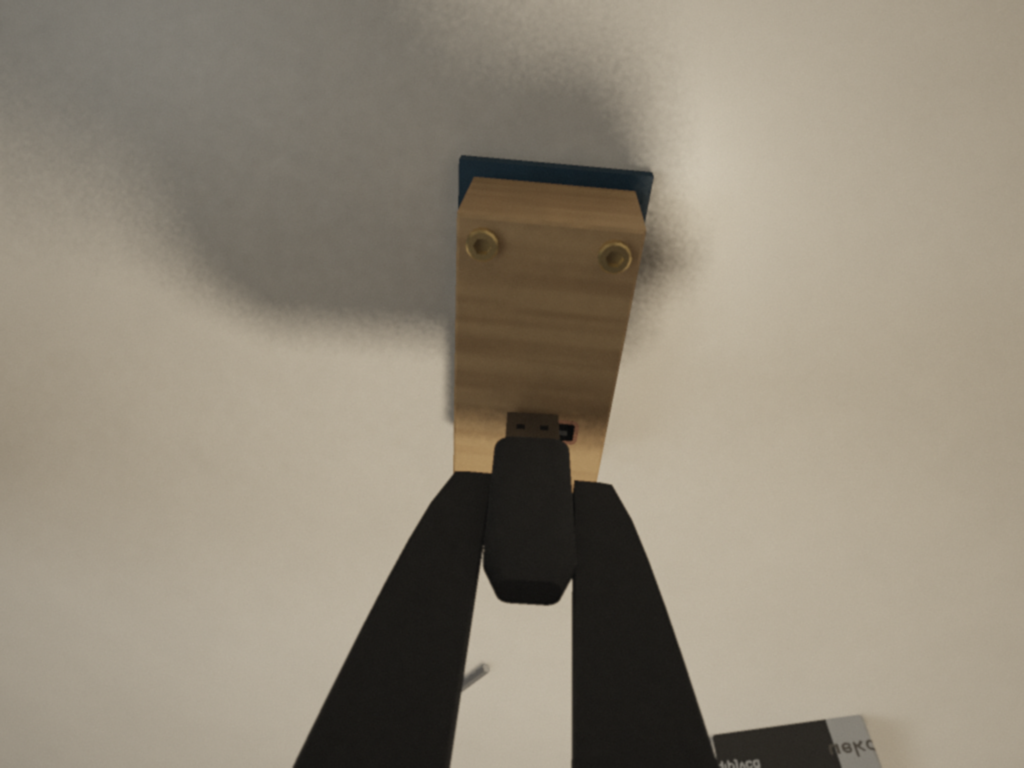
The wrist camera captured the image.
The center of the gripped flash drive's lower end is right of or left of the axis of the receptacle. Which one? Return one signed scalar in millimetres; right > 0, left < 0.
-4

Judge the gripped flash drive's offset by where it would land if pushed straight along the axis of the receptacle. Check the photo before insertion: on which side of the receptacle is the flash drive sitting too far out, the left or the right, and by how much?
The left, 4 mm

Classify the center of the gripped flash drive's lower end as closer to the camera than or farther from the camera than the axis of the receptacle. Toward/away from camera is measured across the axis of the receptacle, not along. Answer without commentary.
Closer

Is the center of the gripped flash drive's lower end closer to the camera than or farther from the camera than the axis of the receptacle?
Closer

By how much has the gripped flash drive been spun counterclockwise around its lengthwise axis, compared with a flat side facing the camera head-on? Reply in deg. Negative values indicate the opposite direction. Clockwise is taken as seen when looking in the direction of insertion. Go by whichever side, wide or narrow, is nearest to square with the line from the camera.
-2

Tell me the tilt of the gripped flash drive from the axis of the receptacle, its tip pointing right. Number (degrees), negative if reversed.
-2

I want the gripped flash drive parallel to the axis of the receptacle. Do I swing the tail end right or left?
Left

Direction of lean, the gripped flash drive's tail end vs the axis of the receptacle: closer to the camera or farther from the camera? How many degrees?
1 degree closer

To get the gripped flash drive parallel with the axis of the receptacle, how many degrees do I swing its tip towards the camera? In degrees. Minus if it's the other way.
1

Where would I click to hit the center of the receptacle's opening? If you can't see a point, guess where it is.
[547, 430]

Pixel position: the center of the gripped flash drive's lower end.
[532, 420]

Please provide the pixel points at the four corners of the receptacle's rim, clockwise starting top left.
[522, 419], [575, 424], [572, 441], [520, 436]

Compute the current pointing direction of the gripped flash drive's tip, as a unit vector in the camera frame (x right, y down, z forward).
[0.04, -0.54, 0.84]

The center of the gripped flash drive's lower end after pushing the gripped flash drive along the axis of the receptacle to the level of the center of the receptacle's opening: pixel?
[532, 414]
